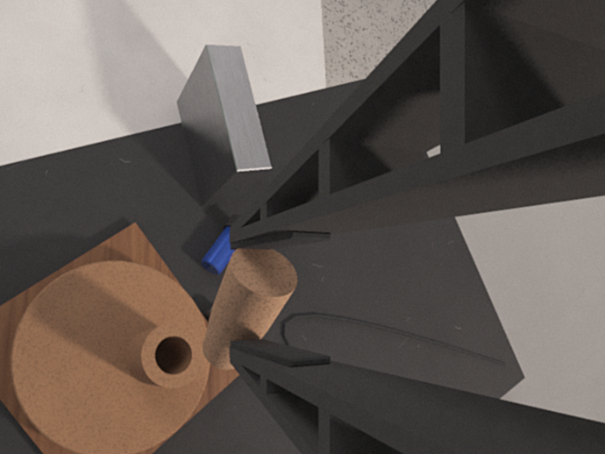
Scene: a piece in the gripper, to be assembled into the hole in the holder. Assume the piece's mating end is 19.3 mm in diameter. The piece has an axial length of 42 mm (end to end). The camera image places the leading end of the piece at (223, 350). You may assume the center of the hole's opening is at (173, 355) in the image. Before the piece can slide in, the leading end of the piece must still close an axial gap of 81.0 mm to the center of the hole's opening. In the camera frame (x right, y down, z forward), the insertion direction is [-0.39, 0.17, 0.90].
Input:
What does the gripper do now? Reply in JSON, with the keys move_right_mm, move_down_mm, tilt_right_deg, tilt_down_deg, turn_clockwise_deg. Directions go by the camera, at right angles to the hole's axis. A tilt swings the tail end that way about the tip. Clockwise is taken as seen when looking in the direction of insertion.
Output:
{"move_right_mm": 4.1, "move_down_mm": -0.4, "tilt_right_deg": 2, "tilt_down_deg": 32, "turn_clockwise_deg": 0}
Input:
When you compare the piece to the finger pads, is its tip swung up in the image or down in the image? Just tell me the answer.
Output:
Down
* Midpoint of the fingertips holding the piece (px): (246, 294)
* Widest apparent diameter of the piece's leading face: 43 px
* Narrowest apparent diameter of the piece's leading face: 34 px
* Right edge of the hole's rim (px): (192, 355)
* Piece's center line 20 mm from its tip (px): (240, 316)
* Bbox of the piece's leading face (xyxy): [202, 333, 243, 369]
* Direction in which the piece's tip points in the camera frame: [-0.30, 0.66, 0.69]
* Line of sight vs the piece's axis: 38°
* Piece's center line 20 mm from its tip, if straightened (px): (247, 349)
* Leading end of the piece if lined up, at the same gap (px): (234, 350)
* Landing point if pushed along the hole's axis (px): (165, 355)
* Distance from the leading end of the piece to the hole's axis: 4.2 mm
